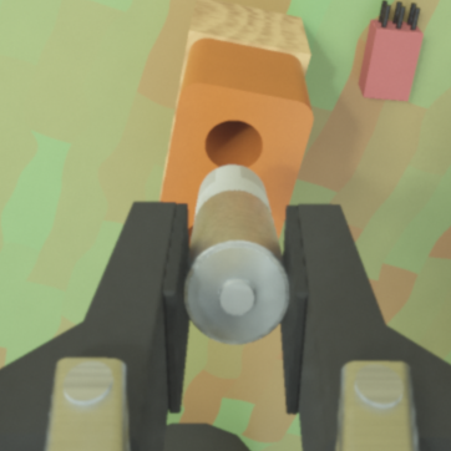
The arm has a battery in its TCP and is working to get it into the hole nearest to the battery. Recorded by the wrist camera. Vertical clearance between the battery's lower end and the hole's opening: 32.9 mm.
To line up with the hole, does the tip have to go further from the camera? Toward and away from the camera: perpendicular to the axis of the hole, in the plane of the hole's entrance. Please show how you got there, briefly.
Tip at (232, 197), hole at (233, 145)
Gap along the axis ≈ 32.9 mm
Pushed straight in, it lands at (234, 124)
Its miss has a component of 21.5 px nearer to the camera
Scale that way ≈ 3.34 px/mm
Offset = 21.5 / 3.34 = 6.4 mm
Answer: Yes
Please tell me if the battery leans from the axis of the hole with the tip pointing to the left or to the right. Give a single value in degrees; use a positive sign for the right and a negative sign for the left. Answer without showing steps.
-1
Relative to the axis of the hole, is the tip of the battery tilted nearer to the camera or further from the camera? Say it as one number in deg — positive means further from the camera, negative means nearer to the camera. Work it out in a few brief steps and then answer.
If it were straight, the battery would be seen about 35° from end-on
It's seen about 15° from end-on
Its rear end leans 35 - 15 = 20° nearer to the camera, so its tip points further from the camera
Answer: 20
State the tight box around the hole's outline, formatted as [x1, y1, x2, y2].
[204, 120, 262, 170]
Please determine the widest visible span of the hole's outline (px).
58
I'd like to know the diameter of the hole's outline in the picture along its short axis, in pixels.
50
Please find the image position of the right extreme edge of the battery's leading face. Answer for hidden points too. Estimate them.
(266, 198)
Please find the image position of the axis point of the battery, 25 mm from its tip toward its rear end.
(234, 234)
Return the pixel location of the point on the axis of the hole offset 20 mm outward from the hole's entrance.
(232, 188)
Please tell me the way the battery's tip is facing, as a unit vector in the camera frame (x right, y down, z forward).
[-0.04, -0.11, 0.99]
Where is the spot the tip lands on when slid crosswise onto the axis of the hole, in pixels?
(231, 222)
